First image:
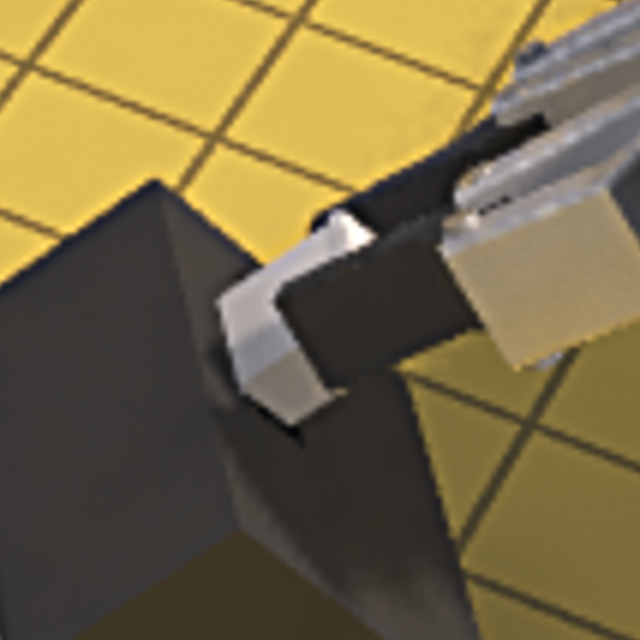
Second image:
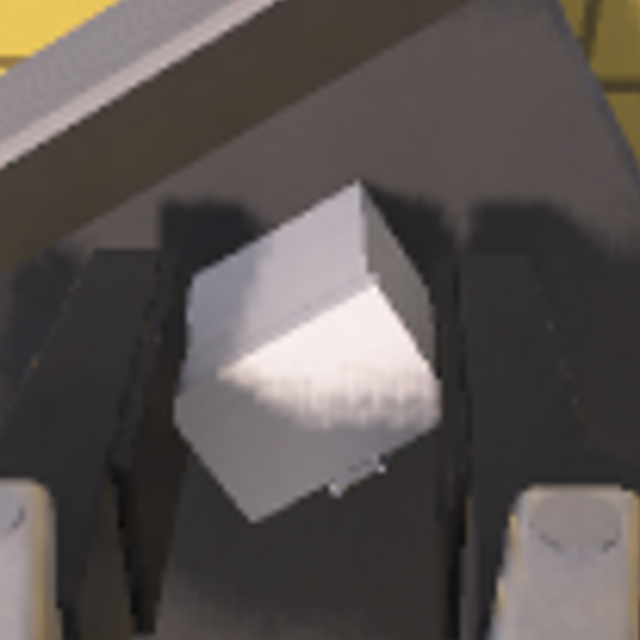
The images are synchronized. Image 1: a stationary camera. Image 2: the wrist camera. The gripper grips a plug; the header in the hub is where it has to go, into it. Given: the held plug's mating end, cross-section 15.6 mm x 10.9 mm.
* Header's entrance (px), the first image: (266,381)

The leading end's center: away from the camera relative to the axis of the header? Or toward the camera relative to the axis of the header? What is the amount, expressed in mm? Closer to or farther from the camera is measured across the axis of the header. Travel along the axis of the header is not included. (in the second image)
Toward, 3.3 mm
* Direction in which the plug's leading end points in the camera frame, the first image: [-0.75, 0.57, 0.33]
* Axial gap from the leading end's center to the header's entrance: 0.2 mm

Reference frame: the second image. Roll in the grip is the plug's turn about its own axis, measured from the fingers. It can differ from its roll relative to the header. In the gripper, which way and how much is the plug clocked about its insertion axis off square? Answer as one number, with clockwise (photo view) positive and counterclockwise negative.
-31°

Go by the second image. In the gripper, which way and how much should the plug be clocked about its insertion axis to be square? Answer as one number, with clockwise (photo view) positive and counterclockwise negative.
31°
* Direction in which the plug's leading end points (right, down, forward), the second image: [-0.05, -0.53, 0.85]
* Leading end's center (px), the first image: (251,363)
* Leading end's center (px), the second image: (311,282)
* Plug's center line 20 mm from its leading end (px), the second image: (310,401)
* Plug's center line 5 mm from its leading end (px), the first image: (281,343)
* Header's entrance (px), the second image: (318,318)
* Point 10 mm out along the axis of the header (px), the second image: (318,375)
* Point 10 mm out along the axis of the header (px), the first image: (326,341)
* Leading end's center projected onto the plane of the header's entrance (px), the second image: (311,282)
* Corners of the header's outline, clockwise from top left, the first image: (228,315), (282,358), (305,448), (251,405)

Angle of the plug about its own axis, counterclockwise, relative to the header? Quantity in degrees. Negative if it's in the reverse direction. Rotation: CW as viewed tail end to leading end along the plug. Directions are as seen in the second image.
1
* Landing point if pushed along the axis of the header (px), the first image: (250,363)
